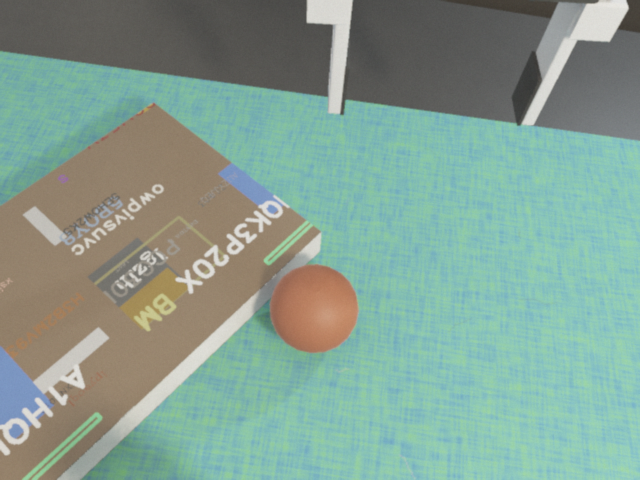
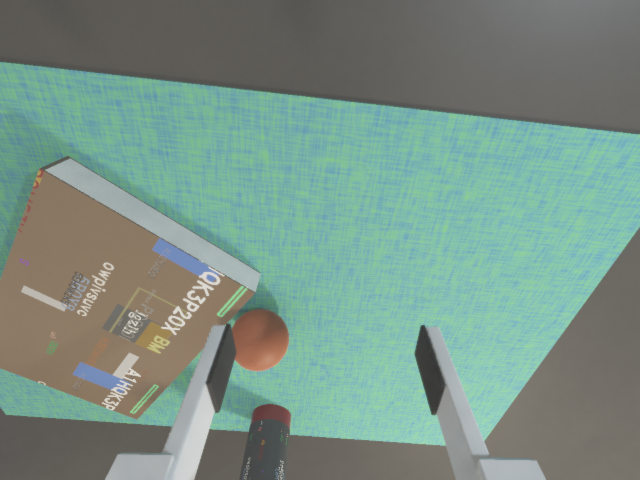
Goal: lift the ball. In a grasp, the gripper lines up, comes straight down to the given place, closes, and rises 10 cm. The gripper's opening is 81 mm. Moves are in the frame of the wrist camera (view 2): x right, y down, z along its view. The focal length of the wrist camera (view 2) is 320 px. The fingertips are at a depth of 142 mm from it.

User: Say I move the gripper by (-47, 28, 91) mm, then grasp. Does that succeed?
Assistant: Yes

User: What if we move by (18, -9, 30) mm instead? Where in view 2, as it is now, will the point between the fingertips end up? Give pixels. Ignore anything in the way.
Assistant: (358, 305)

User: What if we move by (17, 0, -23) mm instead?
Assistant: (371, 357)

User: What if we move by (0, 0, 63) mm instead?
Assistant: (323, 308)
